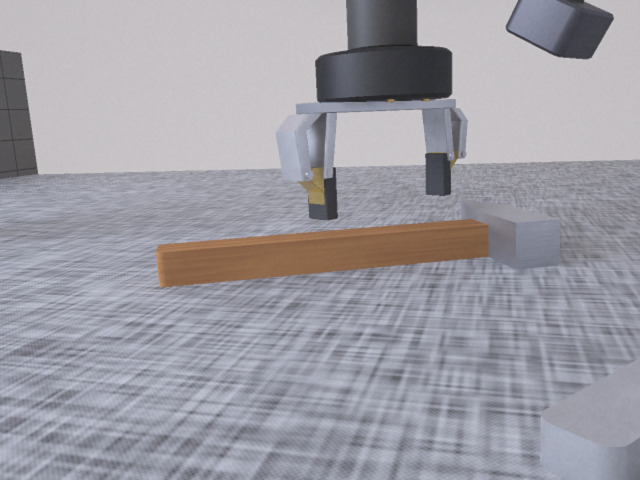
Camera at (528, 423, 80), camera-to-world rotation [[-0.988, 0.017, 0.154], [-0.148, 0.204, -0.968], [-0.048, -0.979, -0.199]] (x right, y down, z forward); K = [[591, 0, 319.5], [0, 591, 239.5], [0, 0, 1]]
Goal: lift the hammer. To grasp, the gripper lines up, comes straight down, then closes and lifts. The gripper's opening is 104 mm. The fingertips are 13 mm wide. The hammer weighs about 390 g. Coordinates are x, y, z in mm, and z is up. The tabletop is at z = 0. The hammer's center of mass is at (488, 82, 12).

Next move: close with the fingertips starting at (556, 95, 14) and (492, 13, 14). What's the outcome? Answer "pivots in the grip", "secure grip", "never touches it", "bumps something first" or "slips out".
bumps something first
